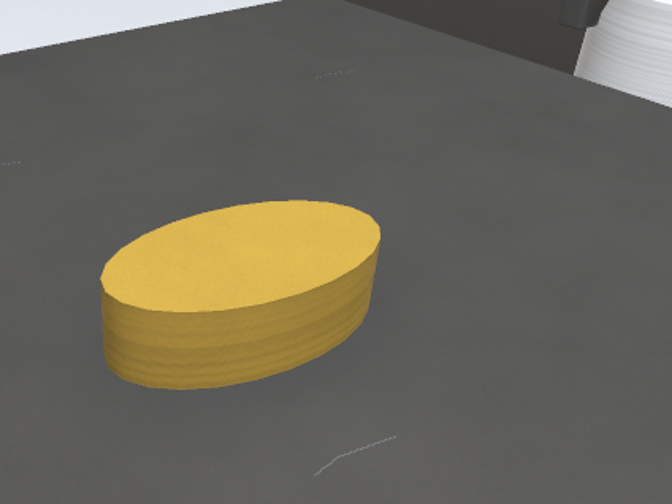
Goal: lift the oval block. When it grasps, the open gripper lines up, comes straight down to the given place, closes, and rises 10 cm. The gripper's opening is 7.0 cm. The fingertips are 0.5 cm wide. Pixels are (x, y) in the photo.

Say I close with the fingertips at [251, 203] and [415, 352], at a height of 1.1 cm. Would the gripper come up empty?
No.
